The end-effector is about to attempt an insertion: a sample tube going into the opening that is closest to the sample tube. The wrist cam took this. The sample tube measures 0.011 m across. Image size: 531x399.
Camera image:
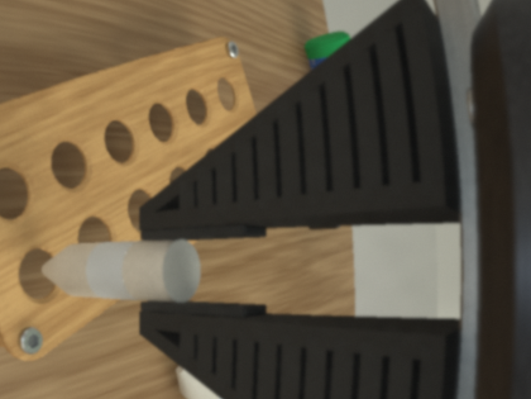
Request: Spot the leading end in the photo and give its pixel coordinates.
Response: (46, 269)
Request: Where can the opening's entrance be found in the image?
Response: (41, 273)
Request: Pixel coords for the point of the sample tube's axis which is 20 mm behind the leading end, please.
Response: (110, 270)
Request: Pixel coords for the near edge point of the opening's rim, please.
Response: (21, 273)
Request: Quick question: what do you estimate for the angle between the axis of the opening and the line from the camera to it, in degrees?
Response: 39
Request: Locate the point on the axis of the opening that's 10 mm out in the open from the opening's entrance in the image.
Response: (71, 274)
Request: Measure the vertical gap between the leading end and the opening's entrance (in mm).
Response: 1.8
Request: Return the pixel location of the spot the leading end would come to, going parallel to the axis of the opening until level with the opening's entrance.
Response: (41, 269)
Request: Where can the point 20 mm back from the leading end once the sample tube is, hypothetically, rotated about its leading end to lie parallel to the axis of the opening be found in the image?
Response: (110, 269)
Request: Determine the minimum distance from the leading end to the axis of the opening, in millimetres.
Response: 0.9
